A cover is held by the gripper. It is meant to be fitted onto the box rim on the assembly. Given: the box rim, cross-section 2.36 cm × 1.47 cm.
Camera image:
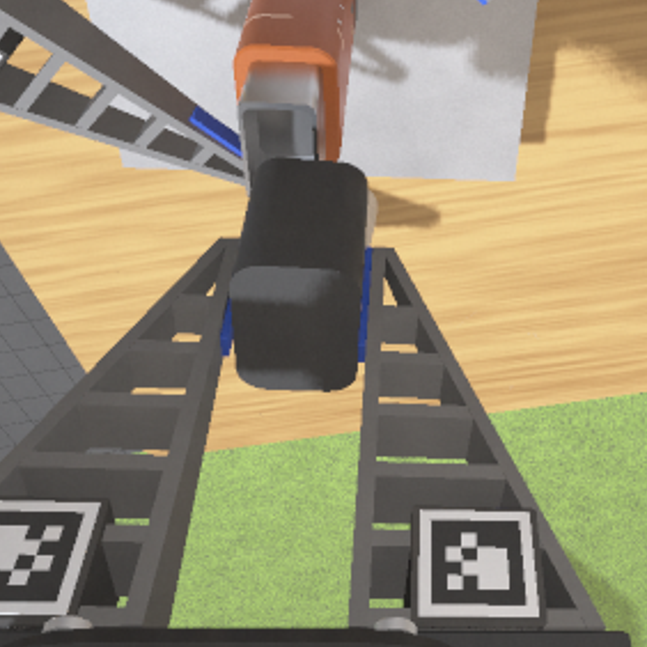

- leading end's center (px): (311, 222)

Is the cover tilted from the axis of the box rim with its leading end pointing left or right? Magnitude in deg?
0°

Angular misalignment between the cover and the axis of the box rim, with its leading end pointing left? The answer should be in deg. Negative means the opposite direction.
0
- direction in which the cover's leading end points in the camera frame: [-0.07, -0.67, 0.74]
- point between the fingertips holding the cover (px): (308, 251)

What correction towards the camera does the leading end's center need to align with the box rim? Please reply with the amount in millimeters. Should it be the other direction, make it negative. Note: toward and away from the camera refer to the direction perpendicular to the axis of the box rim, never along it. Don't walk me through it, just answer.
6.4

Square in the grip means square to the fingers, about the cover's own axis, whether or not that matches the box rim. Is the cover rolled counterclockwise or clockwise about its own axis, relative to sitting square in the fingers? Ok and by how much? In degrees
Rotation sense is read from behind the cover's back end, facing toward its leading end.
0°
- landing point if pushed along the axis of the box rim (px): (316, 187)
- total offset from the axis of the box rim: 10.2 mm
